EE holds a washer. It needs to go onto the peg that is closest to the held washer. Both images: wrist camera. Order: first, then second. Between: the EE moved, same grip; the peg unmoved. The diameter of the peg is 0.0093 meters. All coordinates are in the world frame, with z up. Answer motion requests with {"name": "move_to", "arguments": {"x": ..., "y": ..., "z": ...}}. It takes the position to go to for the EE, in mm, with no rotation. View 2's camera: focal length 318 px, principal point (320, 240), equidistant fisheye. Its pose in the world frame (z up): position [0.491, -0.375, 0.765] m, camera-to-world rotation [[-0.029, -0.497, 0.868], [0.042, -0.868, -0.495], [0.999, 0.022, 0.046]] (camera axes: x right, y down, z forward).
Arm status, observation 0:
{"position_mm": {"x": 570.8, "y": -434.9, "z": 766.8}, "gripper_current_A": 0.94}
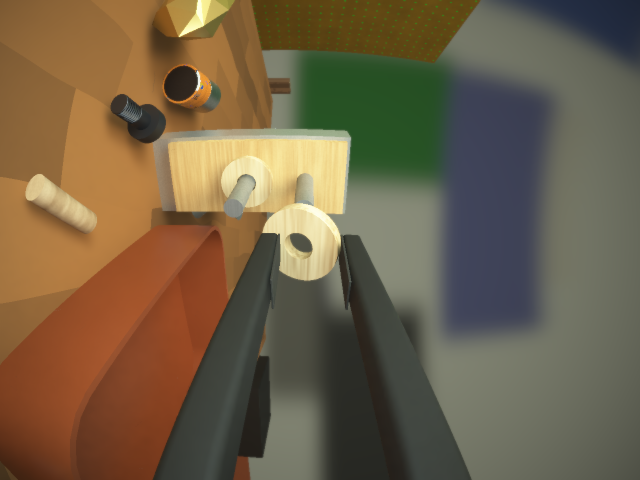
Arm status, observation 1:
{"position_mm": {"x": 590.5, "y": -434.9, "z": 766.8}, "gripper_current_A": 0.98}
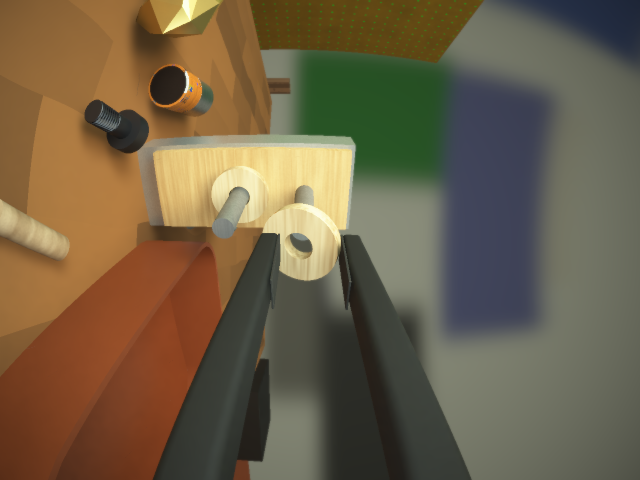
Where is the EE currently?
{"x": 590.5, "y": -434.9, "z": 766.8}
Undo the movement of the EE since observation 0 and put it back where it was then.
{"name": "move_to", "arguments": {"x": 570.8, "y": -434.9, "z": 766.8}}
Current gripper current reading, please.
0.98 A
